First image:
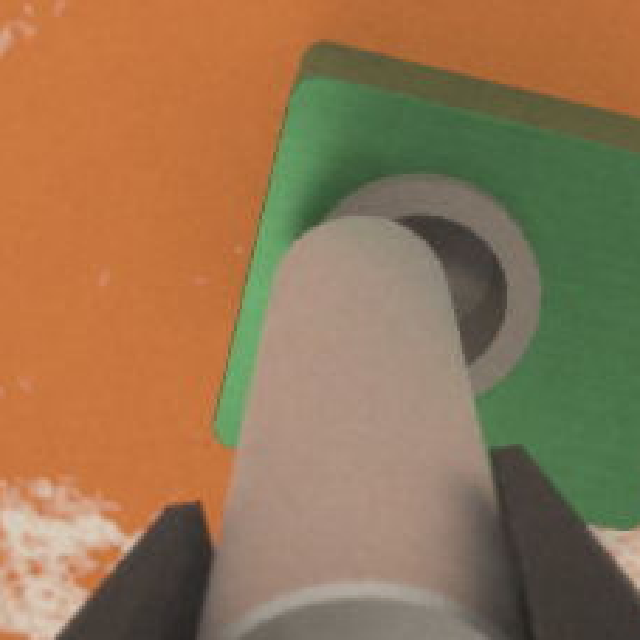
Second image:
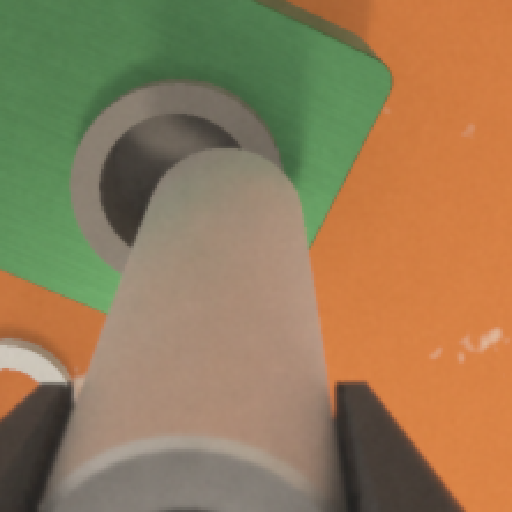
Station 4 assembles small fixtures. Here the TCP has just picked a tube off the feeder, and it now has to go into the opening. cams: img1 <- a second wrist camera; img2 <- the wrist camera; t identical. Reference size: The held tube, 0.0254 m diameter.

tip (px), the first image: (360, 301)
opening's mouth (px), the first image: (420, 299)
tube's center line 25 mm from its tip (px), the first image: (360, 364)
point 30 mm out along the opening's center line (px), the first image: (431, 373)
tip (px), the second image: (225, 224)
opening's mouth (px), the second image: (176, 189)
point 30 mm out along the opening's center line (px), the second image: (161, 241)
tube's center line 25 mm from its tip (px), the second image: (220, 273)
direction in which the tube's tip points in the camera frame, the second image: [0.00, -0.48, 0.88]
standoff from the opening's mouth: 8 mm
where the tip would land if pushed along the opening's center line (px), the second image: (226, 211)
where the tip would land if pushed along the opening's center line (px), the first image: (360, 285)
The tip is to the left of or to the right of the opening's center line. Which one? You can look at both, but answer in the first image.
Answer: left
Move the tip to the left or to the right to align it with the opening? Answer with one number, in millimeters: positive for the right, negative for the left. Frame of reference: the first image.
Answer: 9
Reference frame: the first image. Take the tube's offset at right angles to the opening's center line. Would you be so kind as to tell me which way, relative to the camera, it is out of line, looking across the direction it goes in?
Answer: Toward the camera
